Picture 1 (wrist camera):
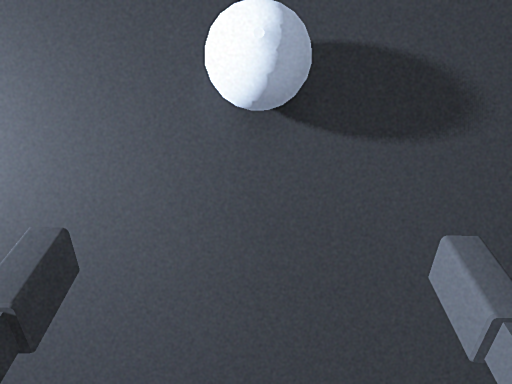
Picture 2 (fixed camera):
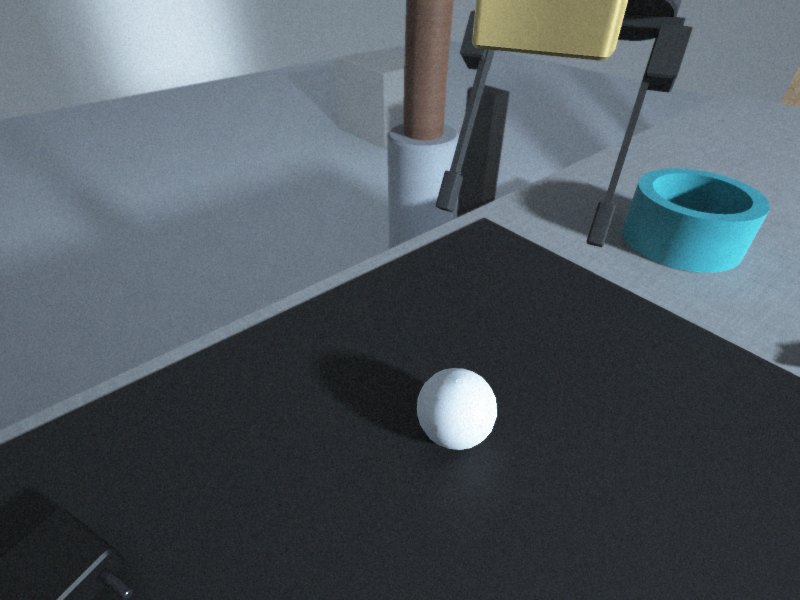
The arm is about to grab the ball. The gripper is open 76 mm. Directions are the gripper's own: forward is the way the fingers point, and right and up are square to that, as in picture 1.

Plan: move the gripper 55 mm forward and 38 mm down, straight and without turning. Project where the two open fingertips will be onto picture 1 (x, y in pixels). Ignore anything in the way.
[154, 234] and [355, 238]

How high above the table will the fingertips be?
31 mm

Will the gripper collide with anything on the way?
No
